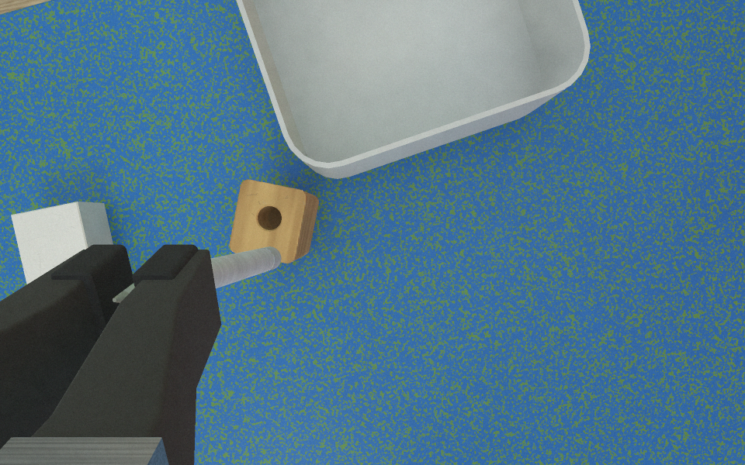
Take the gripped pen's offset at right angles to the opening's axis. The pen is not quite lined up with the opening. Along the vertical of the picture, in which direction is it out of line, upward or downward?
Downward
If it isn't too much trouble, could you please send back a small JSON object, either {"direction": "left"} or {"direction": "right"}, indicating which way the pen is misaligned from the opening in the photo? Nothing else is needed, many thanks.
{"direction": "right"}
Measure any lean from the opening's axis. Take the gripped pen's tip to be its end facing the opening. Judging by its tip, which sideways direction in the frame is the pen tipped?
Right
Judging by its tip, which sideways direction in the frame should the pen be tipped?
Left
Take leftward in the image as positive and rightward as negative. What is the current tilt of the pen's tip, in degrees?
-9.7°
